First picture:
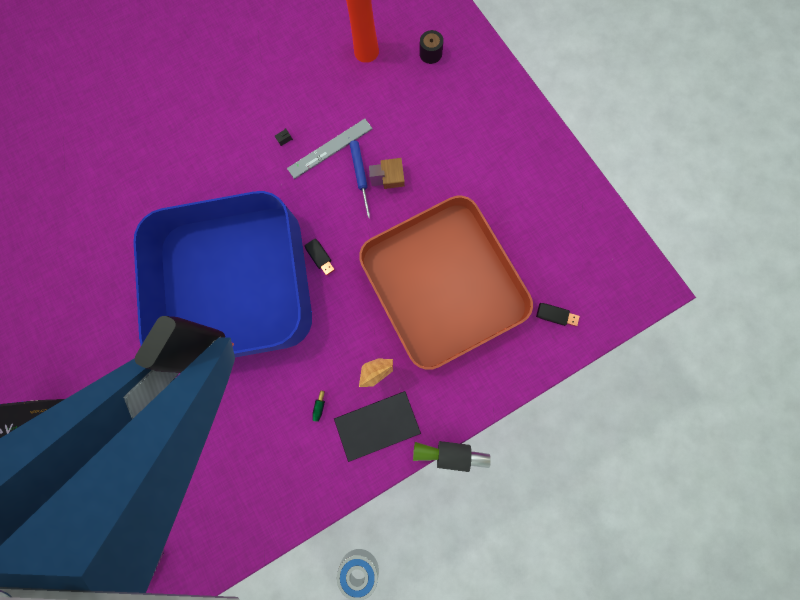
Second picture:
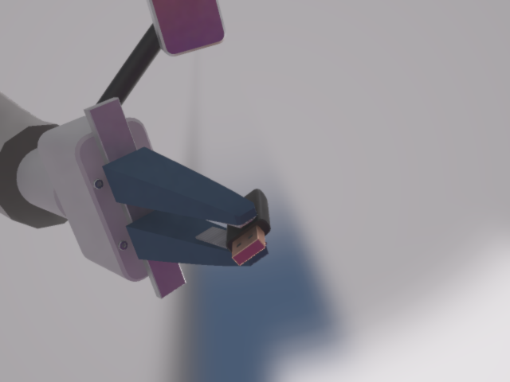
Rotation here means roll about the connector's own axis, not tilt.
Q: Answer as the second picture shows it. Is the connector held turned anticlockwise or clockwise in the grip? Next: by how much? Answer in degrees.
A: 22.7° anticlockwise
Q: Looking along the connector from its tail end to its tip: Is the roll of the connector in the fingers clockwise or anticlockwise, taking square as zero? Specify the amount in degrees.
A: 22.7° clockwise
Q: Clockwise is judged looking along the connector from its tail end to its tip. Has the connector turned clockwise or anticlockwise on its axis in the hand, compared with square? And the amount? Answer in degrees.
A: 22.7° clockwise
